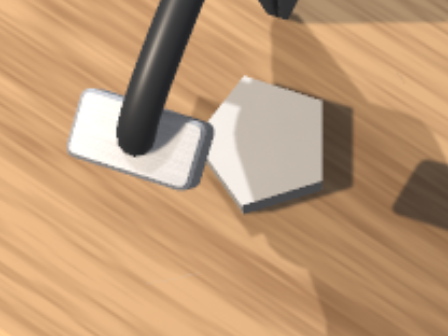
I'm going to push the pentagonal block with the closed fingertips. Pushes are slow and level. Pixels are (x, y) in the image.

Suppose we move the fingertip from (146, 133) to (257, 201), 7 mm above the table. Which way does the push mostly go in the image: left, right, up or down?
right

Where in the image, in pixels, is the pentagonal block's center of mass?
(265, 145)

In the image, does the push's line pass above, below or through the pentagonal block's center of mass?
Below it

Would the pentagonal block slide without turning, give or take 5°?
No.
